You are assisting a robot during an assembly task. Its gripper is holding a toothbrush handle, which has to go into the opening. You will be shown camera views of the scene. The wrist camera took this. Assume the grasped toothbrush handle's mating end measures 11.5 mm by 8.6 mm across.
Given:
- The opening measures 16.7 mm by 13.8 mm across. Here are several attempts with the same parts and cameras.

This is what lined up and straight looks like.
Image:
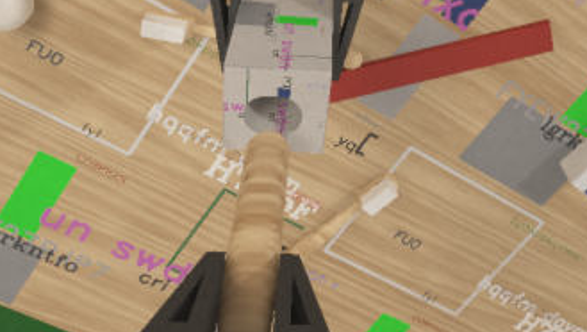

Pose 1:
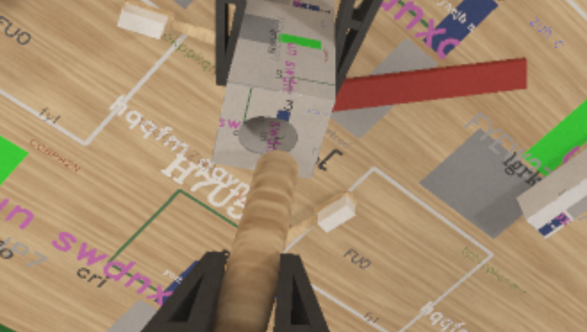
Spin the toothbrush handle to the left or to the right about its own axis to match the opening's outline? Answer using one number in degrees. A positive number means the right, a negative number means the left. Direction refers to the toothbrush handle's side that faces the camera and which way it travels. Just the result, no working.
-1.2

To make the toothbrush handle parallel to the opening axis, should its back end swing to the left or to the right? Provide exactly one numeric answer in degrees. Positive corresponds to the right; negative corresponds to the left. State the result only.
4.3

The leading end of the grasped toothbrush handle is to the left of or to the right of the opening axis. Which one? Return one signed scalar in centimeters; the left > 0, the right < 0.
-0.4

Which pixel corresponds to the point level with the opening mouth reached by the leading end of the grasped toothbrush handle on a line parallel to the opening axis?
(281, 145)

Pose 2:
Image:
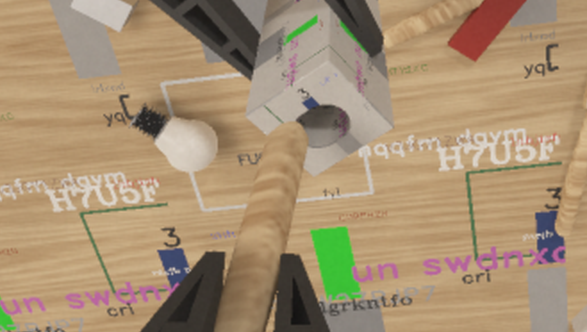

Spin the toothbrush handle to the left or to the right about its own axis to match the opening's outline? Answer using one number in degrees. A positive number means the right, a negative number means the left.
-13.7

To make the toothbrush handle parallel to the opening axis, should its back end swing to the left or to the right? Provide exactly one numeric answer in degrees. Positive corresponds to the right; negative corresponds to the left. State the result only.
6.9

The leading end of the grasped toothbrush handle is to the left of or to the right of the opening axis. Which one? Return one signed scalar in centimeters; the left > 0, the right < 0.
0.8

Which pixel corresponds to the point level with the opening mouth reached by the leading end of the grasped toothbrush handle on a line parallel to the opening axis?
(291, 117)

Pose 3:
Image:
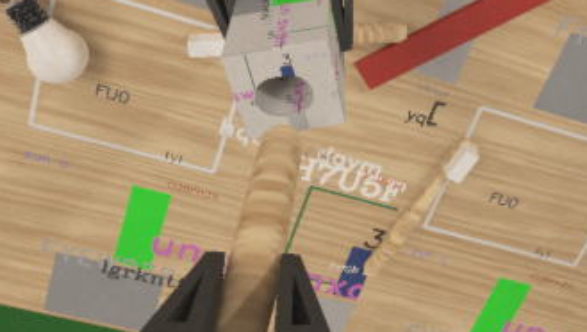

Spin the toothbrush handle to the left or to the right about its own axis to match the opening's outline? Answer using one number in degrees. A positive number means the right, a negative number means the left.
-17.9

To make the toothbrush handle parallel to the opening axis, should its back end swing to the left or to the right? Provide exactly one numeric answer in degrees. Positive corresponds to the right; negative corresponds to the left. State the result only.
4.7

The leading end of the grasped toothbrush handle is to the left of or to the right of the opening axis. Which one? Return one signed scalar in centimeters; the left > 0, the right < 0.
-0.1

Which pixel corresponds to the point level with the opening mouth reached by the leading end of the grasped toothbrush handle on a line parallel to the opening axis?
(287, 105)

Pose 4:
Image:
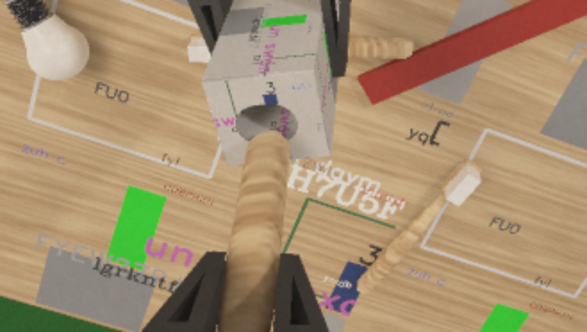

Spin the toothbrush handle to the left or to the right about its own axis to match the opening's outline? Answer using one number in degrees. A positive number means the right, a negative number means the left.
0.4

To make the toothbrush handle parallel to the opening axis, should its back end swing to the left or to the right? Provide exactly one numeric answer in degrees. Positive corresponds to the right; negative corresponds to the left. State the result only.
-3.1

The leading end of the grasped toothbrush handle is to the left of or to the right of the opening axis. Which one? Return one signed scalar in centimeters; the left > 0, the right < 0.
-0.2

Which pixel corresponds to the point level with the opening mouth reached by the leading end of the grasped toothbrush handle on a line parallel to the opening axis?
(269, 137)

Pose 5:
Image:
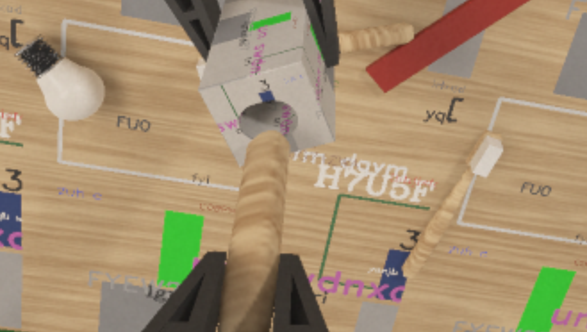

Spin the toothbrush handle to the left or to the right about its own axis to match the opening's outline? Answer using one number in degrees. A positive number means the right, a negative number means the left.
0.0

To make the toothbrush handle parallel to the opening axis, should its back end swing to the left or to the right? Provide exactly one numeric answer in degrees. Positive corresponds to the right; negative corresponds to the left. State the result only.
0.4

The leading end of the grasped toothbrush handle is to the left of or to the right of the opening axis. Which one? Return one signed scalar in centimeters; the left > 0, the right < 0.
-0.1

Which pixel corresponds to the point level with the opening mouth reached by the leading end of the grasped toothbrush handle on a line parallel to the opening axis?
(271, 122)

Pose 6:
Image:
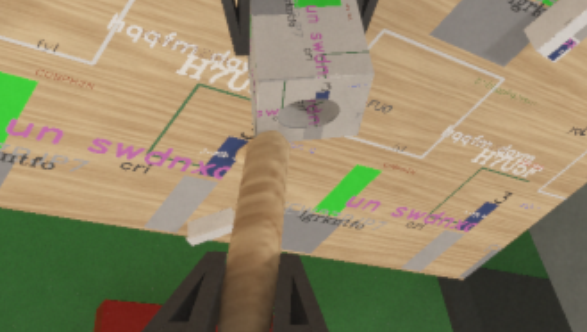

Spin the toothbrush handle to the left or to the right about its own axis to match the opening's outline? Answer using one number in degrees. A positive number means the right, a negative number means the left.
22.3

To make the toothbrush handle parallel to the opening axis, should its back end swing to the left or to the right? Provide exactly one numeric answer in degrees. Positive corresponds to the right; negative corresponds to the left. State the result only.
8.3

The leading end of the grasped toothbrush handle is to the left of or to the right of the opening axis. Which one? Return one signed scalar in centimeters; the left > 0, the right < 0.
1.1

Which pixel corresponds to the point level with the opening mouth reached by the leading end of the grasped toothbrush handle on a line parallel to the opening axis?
(269, 134)

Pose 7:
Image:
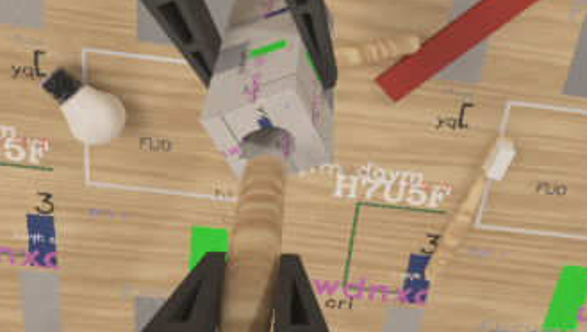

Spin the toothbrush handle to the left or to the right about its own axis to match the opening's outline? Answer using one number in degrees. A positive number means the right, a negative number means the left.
-27.1

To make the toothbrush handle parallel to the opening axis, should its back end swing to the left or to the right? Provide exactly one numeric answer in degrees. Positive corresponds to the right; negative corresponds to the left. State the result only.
0.0

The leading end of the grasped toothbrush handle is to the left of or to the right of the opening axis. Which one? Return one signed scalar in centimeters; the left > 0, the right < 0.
0.0

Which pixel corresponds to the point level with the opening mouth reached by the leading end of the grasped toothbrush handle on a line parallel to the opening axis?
(269, 136)
